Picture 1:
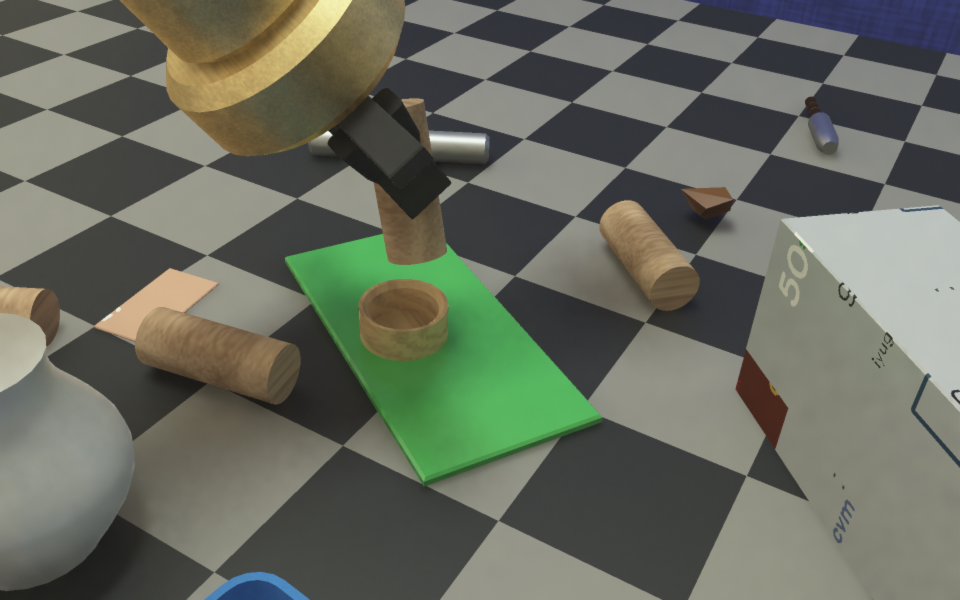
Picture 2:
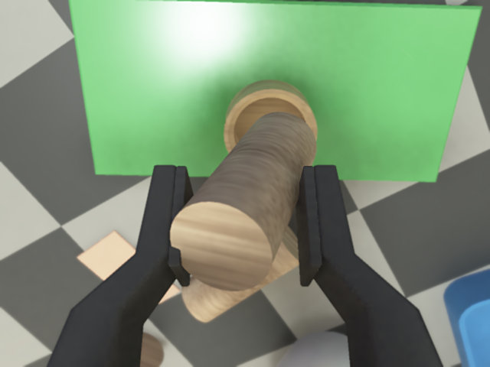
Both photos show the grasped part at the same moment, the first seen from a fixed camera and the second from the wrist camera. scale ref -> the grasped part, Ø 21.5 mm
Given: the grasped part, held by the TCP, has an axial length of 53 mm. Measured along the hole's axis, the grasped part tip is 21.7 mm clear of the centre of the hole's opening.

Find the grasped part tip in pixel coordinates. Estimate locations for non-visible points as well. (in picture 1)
(417, 254)

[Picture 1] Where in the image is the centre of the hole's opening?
(403, 304)

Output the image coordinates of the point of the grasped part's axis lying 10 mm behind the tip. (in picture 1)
(412, 227)

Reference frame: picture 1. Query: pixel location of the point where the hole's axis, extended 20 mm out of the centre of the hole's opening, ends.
(402, 259)

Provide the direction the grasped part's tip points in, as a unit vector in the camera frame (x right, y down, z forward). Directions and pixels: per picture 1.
[0.13, 0.92, 0.36]

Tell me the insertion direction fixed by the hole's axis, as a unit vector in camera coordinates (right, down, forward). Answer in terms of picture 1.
[-0.03, 0.81, 0.59]

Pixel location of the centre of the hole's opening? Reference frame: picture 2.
(270, 135)

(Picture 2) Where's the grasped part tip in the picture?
(281, 145)

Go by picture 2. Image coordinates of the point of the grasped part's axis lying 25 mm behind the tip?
(258, 183)

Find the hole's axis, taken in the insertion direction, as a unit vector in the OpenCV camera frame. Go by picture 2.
[0.00, -0.46, 0.89]

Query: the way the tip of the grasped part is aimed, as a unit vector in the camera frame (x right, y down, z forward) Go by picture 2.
[0.30, -0.46, 0.83]

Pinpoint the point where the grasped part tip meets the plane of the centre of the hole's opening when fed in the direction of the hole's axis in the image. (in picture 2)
(276, 122)

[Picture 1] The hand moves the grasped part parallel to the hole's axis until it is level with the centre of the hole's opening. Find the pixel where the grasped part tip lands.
(417, 303)

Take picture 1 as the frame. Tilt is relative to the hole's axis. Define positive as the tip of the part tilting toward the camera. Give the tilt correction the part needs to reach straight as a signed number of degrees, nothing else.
-16

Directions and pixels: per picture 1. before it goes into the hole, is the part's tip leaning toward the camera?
yes

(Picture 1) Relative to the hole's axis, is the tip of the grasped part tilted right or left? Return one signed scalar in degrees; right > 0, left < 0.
8

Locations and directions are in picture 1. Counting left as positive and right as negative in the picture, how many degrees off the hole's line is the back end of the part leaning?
8°
